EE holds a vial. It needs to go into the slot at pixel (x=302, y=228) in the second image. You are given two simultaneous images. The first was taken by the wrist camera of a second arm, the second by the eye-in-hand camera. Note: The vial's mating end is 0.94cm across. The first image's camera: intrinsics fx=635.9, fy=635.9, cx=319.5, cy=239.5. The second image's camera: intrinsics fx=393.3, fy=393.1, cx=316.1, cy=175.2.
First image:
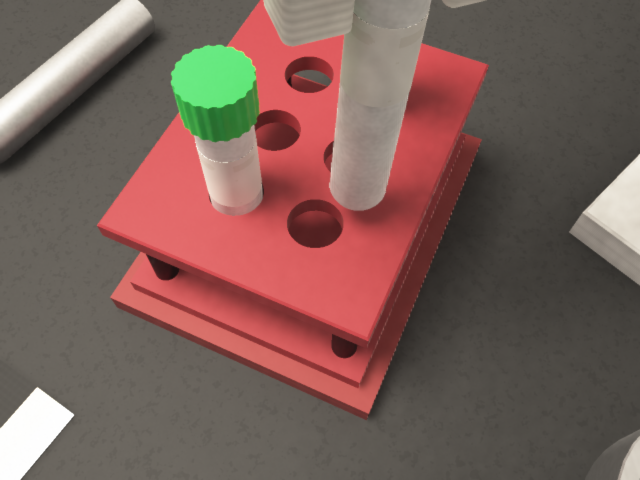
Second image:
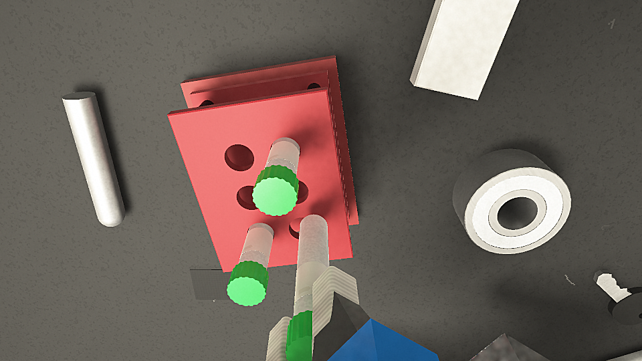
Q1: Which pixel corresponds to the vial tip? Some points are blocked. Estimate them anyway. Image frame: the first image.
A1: [357, 189]
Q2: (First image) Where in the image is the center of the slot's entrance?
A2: [315, 223]
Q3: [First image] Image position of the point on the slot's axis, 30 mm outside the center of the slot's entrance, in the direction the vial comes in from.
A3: [315, 107]
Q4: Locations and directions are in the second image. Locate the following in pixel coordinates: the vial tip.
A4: [313, 225]
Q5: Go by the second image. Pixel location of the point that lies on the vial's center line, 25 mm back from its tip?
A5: [313, 273]
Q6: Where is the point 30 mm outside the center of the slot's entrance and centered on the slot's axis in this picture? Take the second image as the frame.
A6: [296, 288]
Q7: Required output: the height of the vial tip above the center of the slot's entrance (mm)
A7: 6.4 mm
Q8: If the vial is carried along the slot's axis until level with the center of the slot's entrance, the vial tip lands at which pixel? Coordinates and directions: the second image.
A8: [314, 214]
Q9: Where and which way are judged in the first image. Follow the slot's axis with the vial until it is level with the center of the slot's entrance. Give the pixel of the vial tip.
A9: [355, 209]
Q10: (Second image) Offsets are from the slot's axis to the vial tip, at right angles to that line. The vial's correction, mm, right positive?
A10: -3.8 mm
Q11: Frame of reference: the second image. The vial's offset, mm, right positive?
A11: 3.8 mm
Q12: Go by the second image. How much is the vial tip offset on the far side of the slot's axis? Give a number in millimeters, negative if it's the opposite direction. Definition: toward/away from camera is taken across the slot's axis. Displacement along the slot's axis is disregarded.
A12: -6.5
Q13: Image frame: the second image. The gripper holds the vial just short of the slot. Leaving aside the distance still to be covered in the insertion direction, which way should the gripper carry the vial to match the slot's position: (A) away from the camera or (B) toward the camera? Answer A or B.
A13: A
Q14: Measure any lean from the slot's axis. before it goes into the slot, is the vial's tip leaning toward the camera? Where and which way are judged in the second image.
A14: no
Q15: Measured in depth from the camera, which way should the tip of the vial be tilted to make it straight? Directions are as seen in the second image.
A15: Toward the camera
